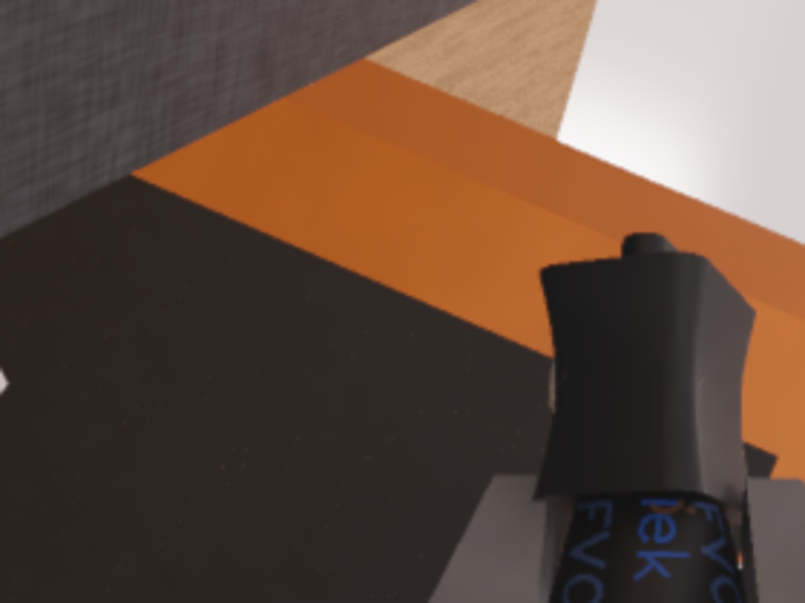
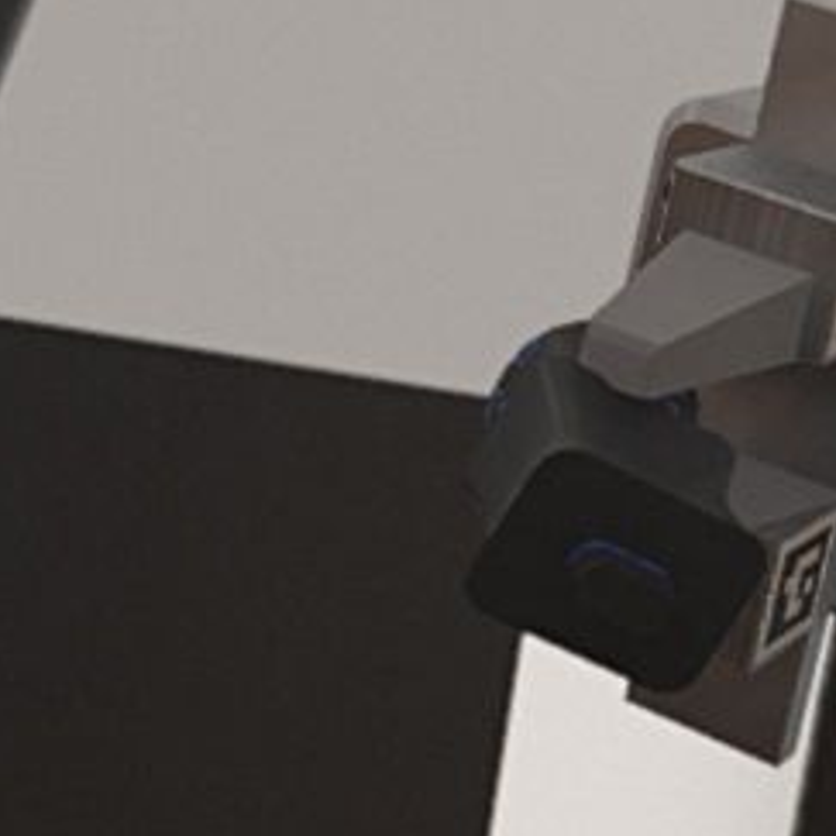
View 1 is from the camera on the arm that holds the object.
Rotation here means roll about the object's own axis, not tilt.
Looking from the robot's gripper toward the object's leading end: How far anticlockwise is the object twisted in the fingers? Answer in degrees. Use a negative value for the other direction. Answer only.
20.1
